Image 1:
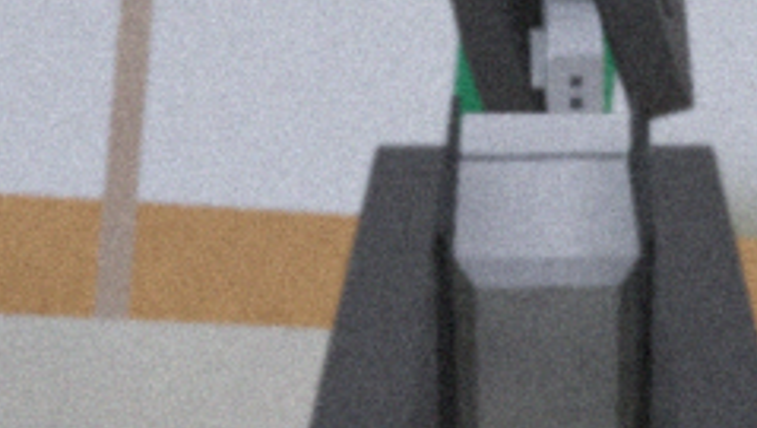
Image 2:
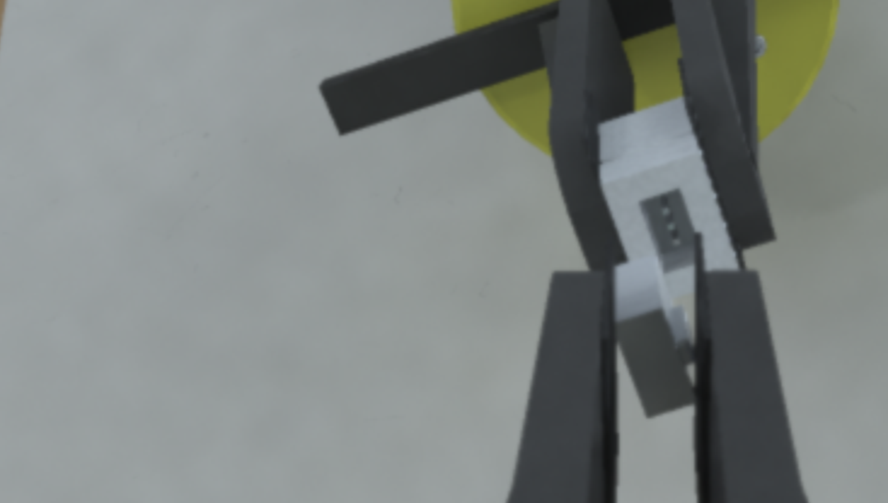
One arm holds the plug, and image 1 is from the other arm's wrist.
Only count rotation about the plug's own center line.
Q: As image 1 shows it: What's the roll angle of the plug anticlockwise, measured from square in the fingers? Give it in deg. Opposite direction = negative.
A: -18
